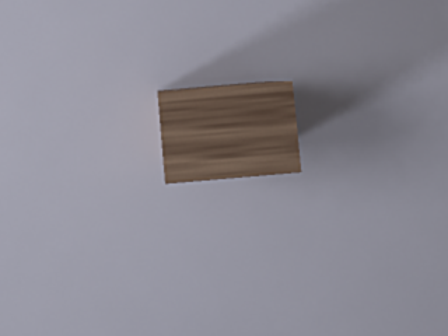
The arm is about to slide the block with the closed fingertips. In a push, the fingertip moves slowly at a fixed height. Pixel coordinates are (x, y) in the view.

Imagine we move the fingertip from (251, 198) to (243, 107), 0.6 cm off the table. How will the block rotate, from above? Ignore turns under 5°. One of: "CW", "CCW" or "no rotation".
CCW
